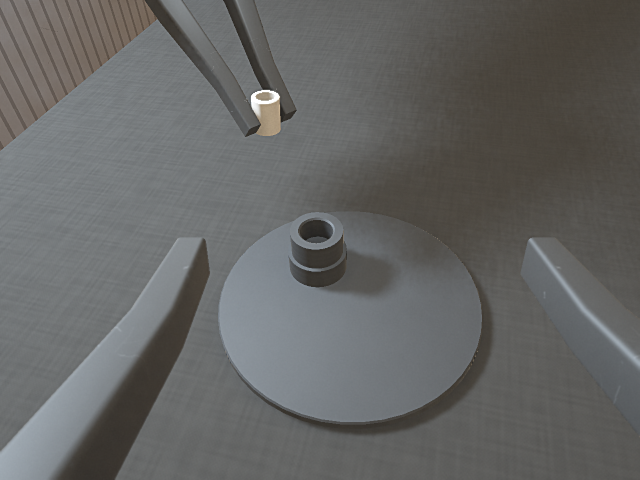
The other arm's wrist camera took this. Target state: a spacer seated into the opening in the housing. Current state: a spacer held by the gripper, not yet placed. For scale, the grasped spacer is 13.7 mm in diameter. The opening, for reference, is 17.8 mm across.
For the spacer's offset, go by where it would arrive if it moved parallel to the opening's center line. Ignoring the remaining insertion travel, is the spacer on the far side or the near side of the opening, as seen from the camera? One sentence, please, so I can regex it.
It is on the far side.
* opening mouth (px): (316, 230)
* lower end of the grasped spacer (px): (267, 128)
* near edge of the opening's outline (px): (318, 241)
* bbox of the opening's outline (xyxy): [299, 218, 333, 242]
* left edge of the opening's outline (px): (299, 231)
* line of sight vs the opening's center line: 46°
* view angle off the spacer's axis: 60°
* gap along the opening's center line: 44.6 mm
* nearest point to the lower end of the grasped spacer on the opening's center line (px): (313, 161)
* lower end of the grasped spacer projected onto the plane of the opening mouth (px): (275, 196)
